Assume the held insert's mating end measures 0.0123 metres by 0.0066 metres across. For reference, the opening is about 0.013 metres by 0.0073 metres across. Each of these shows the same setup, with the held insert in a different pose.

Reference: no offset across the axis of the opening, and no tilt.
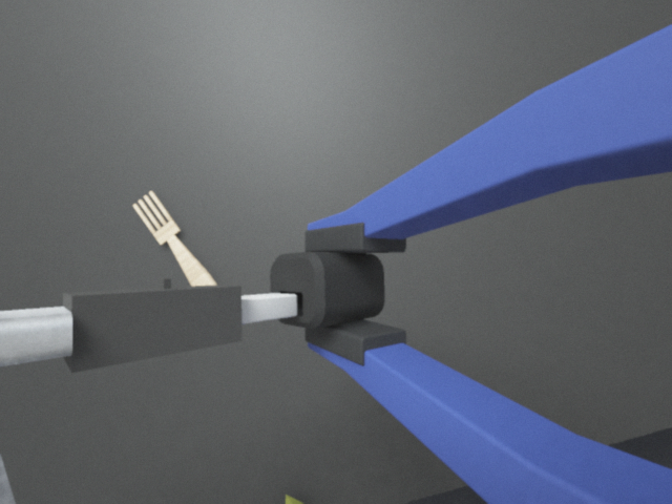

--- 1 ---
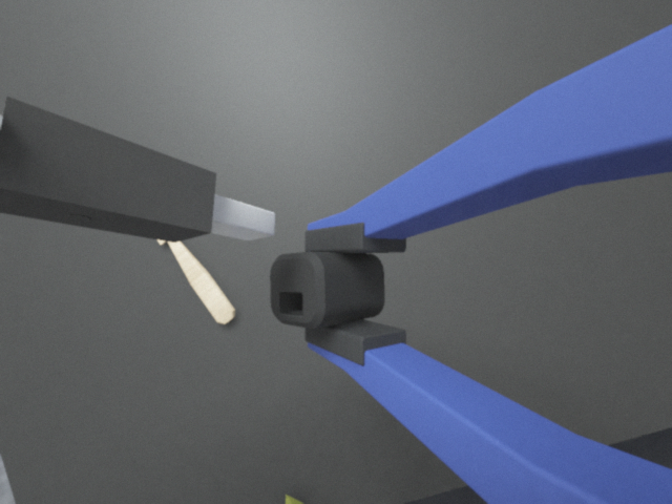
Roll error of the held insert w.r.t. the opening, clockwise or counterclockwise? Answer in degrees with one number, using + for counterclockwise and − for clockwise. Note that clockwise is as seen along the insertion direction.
+3.1

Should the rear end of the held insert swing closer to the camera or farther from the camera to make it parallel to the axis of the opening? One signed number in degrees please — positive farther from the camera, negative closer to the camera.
+5.8

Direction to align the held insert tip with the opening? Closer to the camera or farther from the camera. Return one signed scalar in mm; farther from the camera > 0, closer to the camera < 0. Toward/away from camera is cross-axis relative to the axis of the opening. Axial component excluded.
+3.9

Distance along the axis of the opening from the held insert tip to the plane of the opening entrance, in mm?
12.5 mm

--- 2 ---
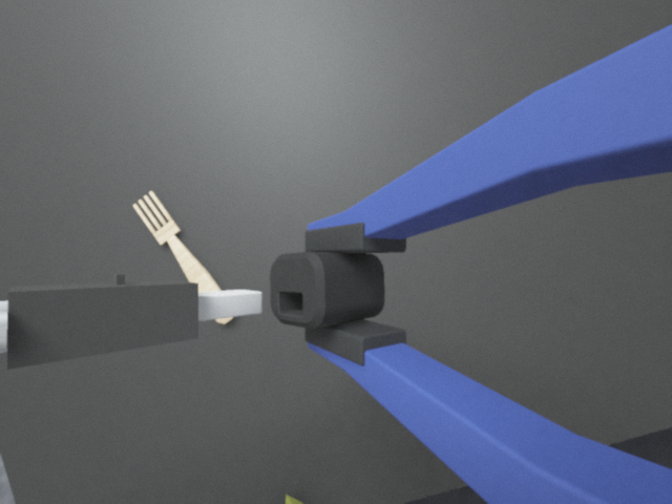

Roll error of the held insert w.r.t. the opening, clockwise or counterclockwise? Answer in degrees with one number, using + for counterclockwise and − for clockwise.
-1.9

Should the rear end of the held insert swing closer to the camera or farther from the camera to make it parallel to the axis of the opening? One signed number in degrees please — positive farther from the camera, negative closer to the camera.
-0.7

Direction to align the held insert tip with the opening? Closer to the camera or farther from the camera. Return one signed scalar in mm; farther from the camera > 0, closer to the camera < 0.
-6.3

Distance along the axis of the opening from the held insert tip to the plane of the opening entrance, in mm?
9.9 mm

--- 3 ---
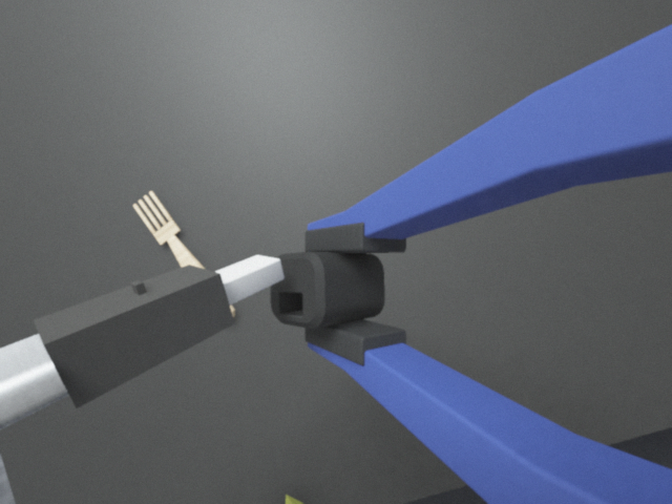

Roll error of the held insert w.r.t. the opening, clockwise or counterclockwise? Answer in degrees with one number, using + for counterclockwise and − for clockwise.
-9.2

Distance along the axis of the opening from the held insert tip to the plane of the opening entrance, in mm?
6.8 mm

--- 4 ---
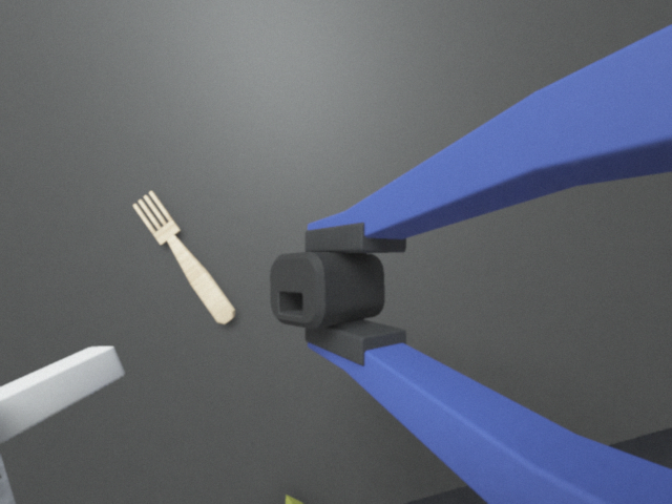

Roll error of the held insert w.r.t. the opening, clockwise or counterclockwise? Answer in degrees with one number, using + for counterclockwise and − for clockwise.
+6.0

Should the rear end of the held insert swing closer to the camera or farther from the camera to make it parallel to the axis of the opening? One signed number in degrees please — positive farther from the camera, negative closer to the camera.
+9.2

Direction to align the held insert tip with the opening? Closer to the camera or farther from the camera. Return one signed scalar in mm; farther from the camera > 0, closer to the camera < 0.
+1.3

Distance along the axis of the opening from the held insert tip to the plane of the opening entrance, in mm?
49.3 mm

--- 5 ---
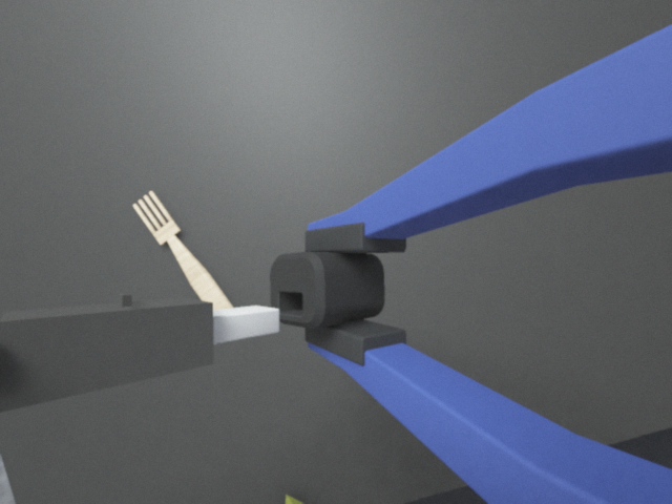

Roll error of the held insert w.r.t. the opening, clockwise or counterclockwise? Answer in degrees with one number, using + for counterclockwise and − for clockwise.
-0.7

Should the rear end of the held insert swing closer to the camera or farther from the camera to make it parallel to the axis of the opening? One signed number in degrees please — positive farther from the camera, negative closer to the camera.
0.0

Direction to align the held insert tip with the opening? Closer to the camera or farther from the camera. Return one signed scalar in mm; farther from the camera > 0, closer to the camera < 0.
+3.2

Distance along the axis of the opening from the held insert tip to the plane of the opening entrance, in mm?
10.6 mm

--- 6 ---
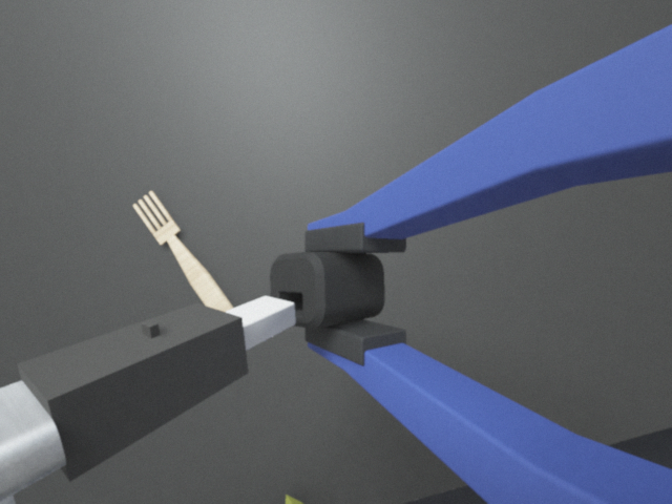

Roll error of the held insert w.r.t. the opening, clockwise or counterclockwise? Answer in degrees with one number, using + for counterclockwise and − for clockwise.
-9.1

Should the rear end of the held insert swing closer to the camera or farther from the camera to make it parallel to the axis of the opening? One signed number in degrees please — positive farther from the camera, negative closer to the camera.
+7.0

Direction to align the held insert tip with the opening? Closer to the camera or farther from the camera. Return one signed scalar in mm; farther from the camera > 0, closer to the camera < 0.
+5.6

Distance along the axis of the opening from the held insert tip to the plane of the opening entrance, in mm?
7.6 mm

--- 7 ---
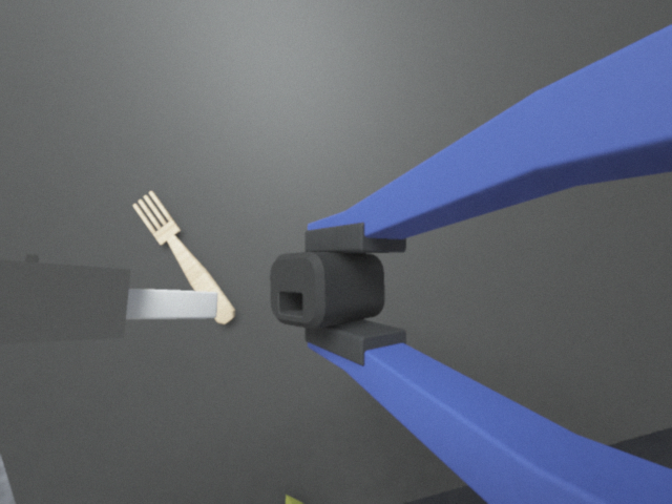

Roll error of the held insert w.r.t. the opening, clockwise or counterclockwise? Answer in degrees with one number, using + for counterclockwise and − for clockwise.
+5.8

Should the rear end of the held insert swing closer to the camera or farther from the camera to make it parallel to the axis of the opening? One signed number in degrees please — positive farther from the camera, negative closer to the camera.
-1.5

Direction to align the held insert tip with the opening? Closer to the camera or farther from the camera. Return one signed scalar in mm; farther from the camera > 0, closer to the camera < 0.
-0.2

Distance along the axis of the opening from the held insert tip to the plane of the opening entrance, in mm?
26.4 mm
